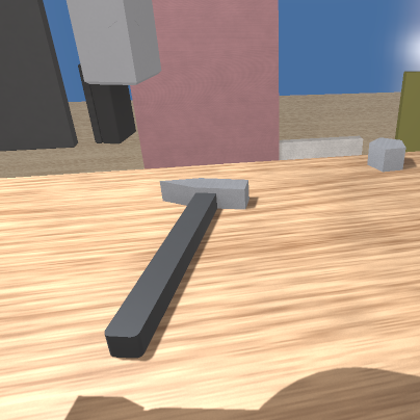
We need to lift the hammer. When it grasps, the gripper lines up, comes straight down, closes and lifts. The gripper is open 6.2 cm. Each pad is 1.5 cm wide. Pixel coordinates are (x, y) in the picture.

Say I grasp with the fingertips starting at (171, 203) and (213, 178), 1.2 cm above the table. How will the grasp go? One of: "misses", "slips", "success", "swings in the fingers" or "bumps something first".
success
